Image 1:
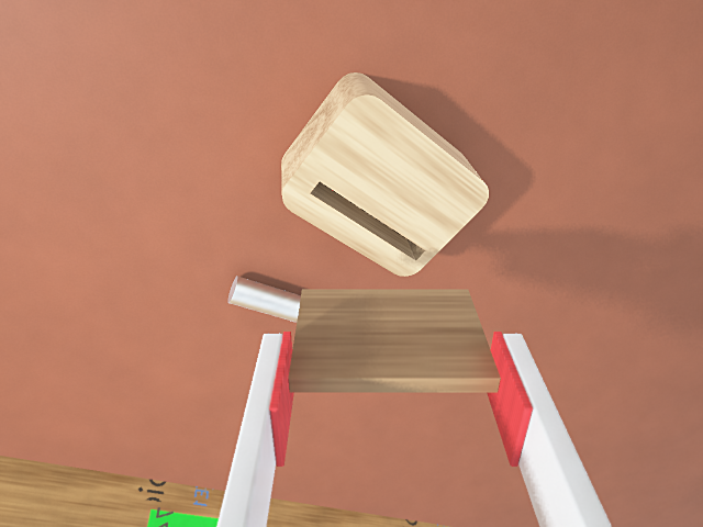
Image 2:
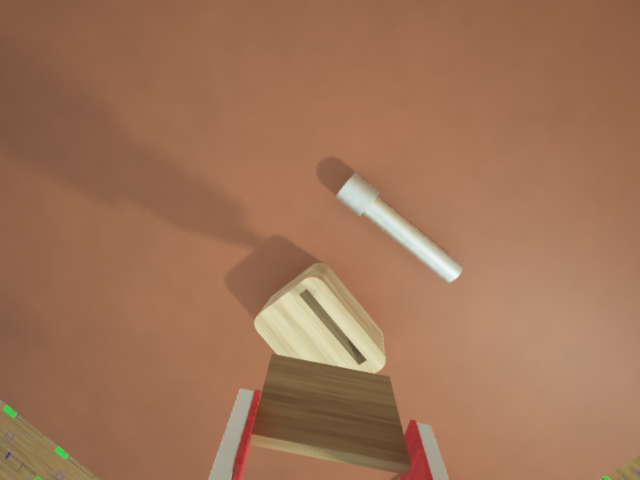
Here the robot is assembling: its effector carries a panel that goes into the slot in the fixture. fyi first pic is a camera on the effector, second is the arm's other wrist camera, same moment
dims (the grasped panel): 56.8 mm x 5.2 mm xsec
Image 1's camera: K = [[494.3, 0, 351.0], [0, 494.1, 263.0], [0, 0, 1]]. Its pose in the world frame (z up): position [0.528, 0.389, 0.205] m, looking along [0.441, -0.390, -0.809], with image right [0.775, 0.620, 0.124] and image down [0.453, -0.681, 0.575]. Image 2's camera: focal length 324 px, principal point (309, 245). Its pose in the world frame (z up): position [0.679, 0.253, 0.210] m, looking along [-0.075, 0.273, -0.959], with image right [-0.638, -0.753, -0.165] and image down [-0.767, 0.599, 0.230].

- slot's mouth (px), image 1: (371, 223)
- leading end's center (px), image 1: (384, 295)
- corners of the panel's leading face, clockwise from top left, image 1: (302, 288), (468, 288), (466, 301), (302, 301)
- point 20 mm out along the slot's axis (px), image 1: (379, 250)
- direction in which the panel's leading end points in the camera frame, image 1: [0.00, -0.51, 0.86]
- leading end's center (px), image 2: (329, 369)
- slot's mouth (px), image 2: (333, 327)
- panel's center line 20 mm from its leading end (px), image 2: (329, 402)
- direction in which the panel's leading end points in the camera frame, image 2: [0.06, -0.33, 0.94]
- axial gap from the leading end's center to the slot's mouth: 44 mm
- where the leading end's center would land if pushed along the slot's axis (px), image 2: (337, 325)
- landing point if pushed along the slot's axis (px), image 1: (365, 228)
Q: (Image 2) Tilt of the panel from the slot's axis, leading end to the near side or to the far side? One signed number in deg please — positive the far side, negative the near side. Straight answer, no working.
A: -5
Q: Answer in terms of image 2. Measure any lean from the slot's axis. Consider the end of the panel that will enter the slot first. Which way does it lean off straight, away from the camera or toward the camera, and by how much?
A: Toward the camera, 5°
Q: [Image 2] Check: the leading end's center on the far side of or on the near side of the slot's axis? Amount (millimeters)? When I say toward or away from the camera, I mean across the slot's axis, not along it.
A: 2 mm to the near side
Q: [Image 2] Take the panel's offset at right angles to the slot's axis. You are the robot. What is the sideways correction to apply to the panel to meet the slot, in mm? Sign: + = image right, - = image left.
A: -2 mm
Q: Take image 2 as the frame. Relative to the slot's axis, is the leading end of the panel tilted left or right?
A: left
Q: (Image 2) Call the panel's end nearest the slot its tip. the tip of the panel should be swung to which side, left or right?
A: right
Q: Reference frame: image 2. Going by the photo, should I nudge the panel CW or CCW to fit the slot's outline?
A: Nudge it 38° CW.
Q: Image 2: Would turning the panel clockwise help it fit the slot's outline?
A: Yes.
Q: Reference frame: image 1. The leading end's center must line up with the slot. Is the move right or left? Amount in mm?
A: 3 mm right
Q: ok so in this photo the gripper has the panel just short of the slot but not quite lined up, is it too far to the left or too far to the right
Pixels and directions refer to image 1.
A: too far to the left
